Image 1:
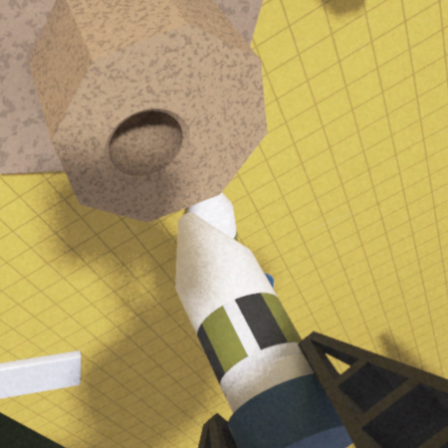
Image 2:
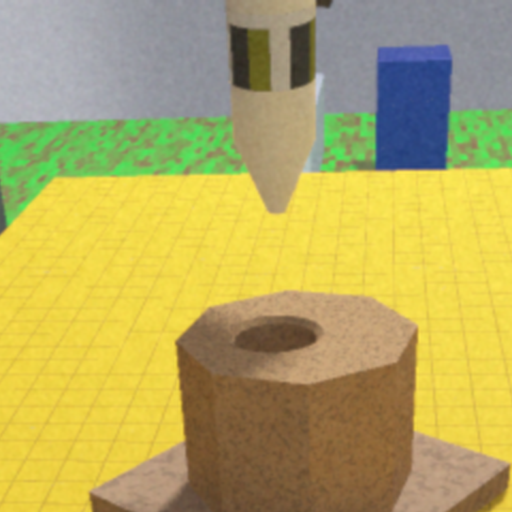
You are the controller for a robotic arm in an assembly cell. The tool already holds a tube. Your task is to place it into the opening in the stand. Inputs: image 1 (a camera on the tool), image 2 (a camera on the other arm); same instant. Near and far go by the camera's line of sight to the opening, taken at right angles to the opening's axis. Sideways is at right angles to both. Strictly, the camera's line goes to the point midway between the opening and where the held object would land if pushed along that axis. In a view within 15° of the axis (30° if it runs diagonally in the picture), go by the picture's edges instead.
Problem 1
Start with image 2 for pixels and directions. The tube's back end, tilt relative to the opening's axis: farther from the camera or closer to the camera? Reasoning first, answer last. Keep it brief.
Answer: If it were straight, the tube would be seen about 74° from end-on
It's seen about 67° from end-on
Its back end leans 74 - 67 = 7° closer to the camera, so its leading end points farther from the camera
=> Closer
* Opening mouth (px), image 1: (147, 148)
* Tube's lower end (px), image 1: (187, 219)
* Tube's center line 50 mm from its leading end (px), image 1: (265, 373)
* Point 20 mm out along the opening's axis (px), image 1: (165, 187)
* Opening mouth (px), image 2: (275, 333)
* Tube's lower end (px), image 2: (276, 210)
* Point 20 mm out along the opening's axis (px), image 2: (272, 266)
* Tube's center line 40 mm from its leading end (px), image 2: (271, 54)
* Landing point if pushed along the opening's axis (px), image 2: (280, 333)
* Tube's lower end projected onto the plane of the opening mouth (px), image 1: (152, 145)
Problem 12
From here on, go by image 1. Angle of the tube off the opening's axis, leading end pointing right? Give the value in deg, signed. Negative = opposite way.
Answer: -2
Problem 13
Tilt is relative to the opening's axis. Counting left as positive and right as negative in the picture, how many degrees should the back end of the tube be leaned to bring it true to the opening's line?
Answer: 2°
